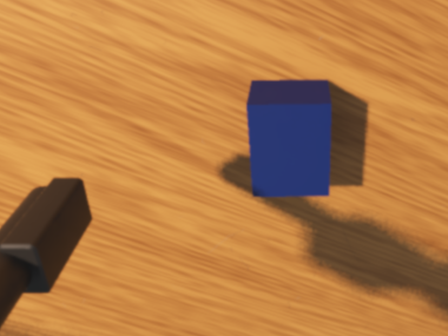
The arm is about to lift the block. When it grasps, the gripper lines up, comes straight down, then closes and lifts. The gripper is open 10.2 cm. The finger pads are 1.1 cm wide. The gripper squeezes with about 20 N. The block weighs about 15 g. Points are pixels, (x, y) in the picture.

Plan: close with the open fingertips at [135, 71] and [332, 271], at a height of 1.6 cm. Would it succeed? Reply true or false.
false
